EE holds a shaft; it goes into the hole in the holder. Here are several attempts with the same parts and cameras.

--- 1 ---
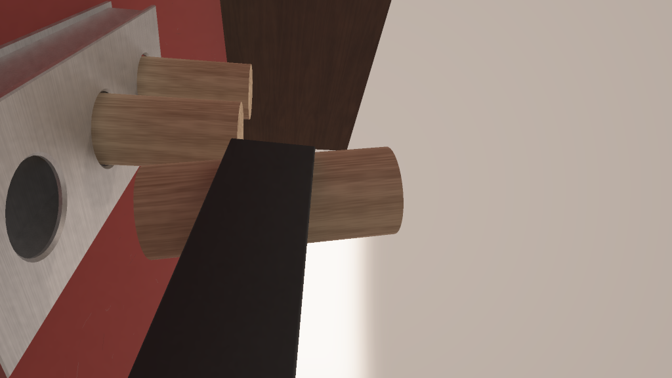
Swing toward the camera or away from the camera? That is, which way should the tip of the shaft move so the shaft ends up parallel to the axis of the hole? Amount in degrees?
away, 1 degree
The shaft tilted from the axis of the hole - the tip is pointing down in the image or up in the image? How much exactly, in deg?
down, 8 degrees
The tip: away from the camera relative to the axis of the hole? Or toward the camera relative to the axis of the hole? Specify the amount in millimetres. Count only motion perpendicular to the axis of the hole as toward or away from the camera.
away, 0.3 mm
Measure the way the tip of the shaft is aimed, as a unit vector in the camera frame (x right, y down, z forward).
[-0.99, 0.09, -0.14]
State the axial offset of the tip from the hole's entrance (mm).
24.8 mm

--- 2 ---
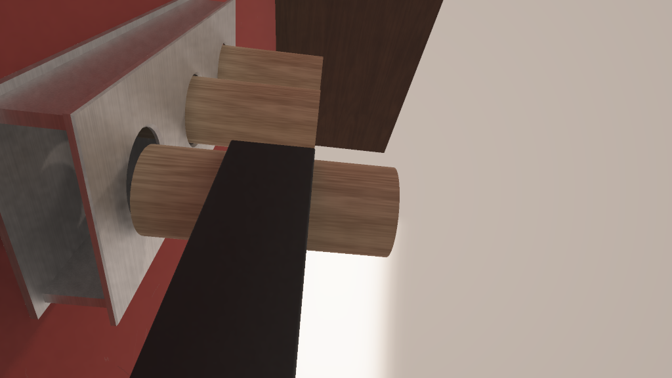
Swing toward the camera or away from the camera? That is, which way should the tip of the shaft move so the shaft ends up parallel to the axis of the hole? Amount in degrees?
0 degrees
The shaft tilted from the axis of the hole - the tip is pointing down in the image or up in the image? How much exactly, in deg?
0 degrees
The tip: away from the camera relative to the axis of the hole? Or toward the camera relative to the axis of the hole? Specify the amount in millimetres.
toward, 3.4 mm
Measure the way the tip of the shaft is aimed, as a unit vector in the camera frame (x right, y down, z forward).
[-0.99, -0.09, -0.04]
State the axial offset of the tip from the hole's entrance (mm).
2.1 mm

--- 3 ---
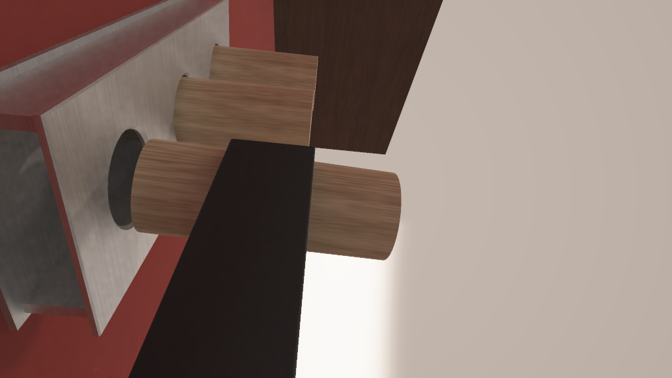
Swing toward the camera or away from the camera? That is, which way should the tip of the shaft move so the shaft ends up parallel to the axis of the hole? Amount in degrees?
away, 5 degrees
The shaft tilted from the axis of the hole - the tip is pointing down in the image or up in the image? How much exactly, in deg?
up, 2 degrees
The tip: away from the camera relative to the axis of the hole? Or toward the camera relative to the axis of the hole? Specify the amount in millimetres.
toward, 1.8 mm
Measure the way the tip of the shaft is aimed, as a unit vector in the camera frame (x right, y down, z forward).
[-0.98, -0.13, -0.12]
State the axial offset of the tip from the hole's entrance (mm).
4.5 mm

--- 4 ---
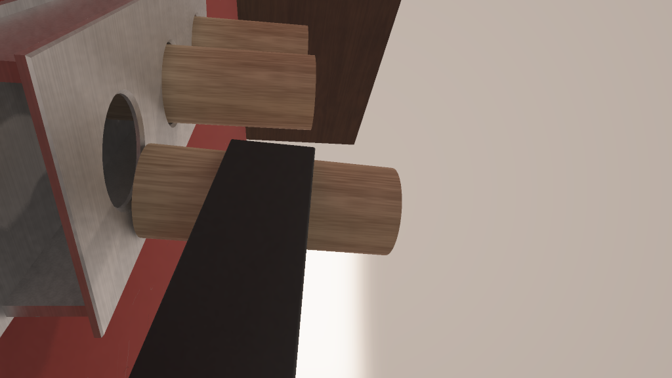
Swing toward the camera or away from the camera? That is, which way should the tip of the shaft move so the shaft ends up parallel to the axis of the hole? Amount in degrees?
away, 1 degree
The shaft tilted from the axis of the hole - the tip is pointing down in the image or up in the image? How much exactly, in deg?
up, 3 degrees
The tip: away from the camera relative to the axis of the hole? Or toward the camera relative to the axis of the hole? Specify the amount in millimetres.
away, 12.7 mm
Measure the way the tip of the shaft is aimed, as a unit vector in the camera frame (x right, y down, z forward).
[-0.99, -0.09, -0.14]
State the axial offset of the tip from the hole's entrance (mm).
0.8 mm

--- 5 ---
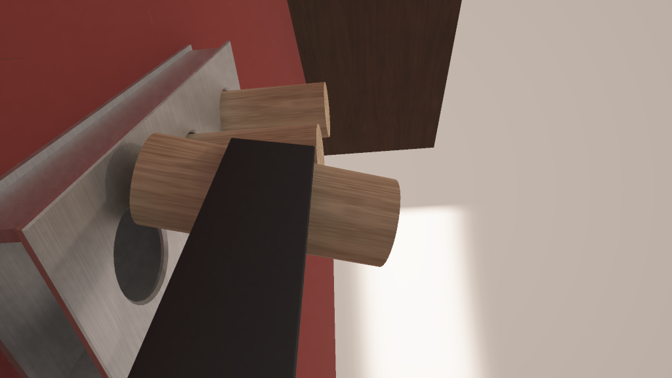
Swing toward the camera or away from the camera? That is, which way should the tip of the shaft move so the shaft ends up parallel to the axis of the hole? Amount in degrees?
away, 11 degrees
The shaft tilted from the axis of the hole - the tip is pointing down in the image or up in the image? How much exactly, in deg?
up, 14 degrees
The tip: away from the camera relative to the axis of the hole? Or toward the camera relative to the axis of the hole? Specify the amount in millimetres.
toward, 2.8 mm
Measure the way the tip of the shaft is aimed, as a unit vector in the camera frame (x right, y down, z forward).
[-0.98, -0.19, -0.09]
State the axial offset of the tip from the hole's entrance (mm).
3.7 mm

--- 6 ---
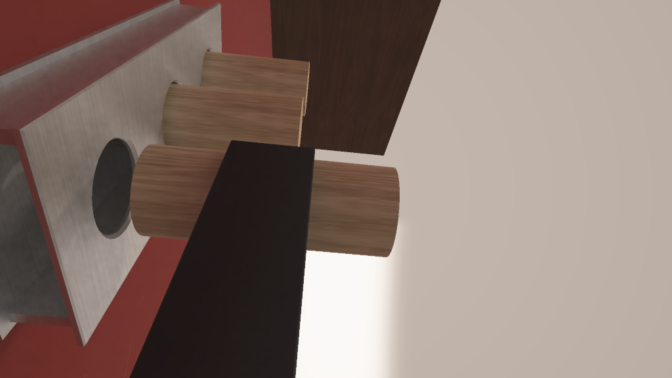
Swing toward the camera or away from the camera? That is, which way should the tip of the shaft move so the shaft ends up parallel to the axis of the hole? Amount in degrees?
0 degrees
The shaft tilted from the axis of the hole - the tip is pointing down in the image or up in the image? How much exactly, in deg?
0 degrees
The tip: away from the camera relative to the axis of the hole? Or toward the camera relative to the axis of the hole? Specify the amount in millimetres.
0.0 mm
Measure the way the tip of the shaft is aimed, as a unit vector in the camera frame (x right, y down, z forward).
[-0.99, -0.09, -0.04]
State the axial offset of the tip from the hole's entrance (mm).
7.7 mm
